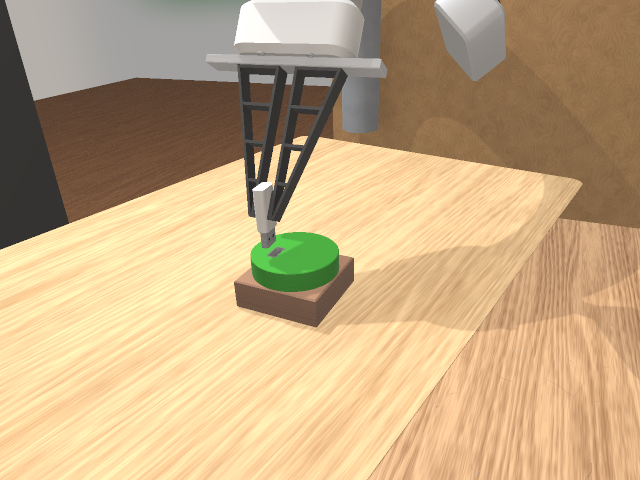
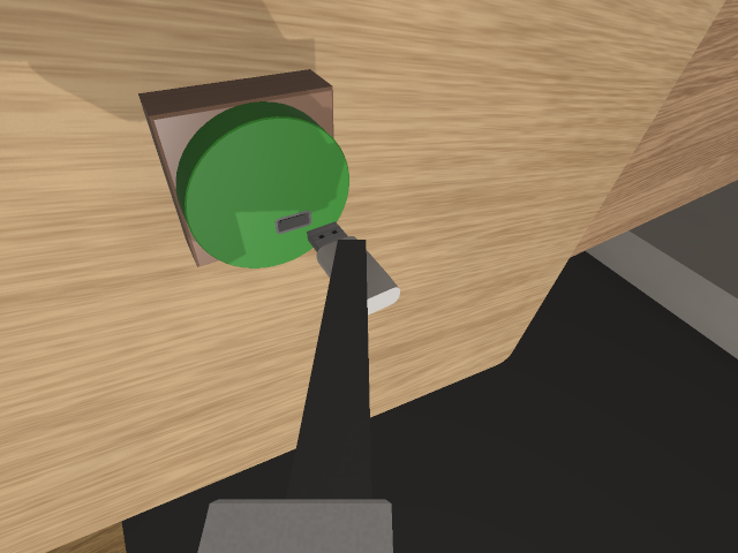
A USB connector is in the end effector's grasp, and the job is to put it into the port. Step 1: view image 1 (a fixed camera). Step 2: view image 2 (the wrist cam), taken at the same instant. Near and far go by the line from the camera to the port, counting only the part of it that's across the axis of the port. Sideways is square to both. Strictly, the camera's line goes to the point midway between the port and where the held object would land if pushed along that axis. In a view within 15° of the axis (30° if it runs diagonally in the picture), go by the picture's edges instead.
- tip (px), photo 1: (269, 244)
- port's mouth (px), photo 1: (276, 252)
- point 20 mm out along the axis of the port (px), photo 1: (273, 225)
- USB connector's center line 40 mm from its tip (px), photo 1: (262, 188)
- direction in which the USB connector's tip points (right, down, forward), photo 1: [0.05, 0.89, 0.46]
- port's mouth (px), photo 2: (293, 222)
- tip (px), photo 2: (321, 230)
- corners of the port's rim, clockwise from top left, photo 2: (277, 221), (308, 212), (309, 223), (278, 232)
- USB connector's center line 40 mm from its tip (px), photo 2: (377, 299)
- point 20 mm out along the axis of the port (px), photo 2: (315, 252)
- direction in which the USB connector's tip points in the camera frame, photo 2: [-0.51, -0.62, 0.60]
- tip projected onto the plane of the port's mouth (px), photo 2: (311, 217)
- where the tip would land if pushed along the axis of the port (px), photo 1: (270, 256)

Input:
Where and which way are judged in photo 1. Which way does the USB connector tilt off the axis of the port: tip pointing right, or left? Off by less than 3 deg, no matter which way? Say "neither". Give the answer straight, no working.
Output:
neither

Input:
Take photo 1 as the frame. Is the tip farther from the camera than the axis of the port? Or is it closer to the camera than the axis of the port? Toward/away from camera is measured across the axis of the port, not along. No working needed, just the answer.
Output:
closer

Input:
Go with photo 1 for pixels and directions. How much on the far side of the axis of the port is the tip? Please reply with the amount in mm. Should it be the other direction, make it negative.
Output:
-5.9

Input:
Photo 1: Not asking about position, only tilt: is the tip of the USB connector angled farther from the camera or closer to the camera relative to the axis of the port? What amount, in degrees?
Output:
0 deg

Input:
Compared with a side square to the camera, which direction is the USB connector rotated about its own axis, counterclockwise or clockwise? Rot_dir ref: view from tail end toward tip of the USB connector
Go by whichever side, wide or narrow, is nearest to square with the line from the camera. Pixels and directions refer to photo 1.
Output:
clockwise

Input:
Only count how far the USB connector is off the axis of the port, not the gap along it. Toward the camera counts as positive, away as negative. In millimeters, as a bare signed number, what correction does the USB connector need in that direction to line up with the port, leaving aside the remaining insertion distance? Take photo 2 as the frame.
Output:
3.3

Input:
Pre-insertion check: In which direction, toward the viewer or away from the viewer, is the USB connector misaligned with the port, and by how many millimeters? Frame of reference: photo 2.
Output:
Away from the viewer, 3.3 mm

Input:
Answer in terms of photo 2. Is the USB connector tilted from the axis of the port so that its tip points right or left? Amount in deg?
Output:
left, 1 deg
